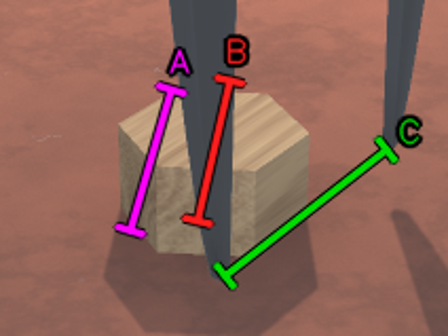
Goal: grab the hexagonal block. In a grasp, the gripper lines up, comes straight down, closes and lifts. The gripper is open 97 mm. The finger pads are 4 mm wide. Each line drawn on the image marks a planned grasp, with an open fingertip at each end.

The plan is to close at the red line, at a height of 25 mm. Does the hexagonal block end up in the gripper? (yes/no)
yes
